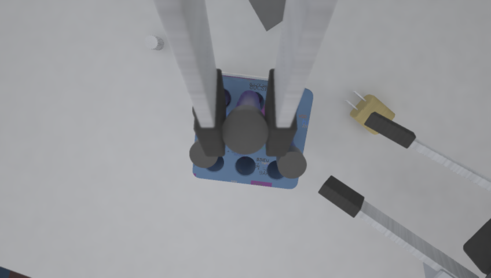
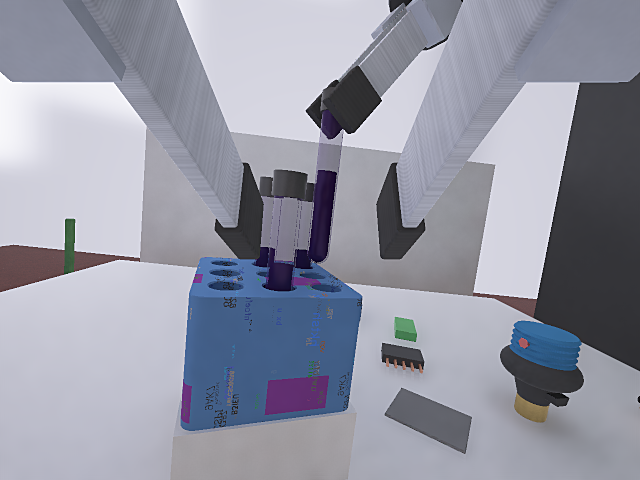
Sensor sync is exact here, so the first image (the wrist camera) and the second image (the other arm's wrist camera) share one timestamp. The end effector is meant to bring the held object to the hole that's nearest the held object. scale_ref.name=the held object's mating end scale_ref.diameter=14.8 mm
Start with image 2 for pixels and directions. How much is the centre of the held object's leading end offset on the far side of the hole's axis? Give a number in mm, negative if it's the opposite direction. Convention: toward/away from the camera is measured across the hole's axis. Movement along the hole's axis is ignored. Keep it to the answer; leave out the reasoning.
4.6
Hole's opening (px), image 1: (253, 102)
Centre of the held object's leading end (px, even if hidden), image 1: (249, 99)
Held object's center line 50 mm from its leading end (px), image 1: (248, 108)
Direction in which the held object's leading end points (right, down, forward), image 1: [0.03, -0.26, 0.97]
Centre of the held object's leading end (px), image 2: (316, 263)
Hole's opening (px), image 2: (312, 275)
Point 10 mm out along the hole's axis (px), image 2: (314, 260)
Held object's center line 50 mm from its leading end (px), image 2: (325, 188)
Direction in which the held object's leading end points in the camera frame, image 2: [-0.11, 0.99, 0.11]
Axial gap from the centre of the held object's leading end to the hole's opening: 7.6 mm
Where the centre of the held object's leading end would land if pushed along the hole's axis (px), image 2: (315, 274)
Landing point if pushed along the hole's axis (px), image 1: (249, 98)
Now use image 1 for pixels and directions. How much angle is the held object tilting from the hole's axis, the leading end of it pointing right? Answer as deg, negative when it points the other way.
0
